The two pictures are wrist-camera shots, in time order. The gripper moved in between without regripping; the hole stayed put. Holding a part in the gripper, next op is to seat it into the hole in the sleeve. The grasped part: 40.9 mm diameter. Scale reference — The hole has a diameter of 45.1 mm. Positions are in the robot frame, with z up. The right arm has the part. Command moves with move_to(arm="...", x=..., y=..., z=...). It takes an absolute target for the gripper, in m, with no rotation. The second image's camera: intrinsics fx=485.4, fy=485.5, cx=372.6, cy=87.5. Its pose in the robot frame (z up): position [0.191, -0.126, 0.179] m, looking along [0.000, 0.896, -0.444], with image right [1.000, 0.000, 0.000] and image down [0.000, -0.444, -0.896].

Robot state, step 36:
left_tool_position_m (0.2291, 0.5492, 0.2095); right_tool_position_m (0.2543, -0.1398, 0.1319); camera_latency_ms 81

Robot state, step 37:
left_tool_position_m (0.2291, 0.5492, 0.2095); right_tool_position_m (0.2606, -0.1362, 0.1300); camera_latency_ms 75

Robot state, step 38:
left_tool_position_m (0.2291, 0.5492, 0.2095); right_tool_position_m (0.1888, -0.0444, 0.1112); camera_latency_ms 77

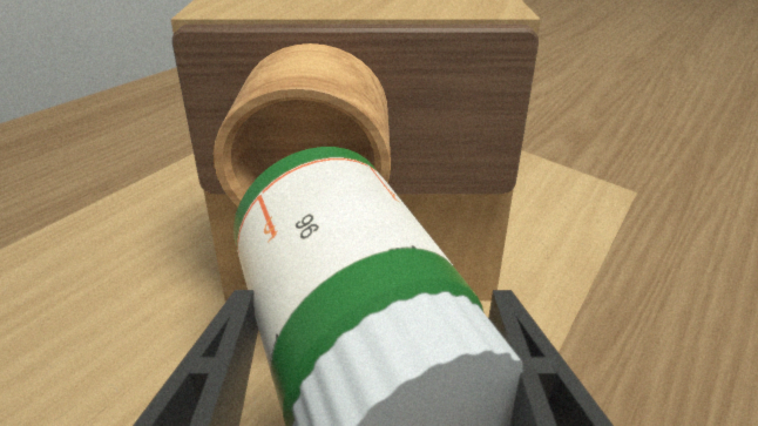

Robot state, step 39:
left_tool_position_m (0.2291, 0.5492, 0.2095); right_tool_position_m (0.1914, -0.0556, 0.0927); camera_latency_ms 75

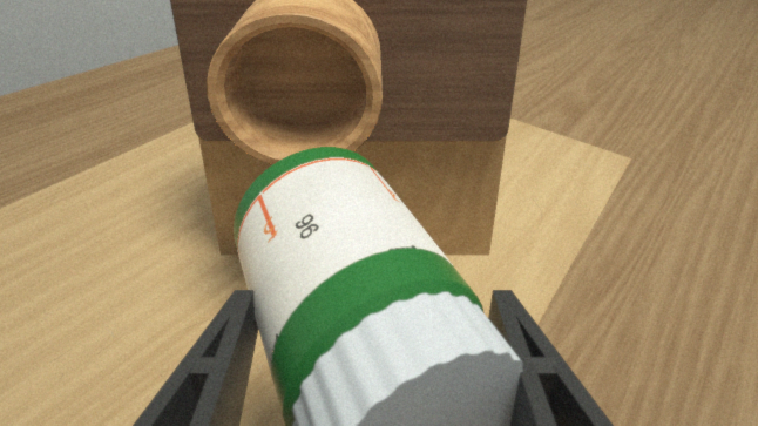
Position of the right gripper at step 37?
(0.2606, -0.1362, 0.1300)

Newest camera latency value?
75 ms

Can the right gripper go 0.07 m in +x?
move_to(arm="right", x=0.2614, y=-0.0556, z=0.0927)
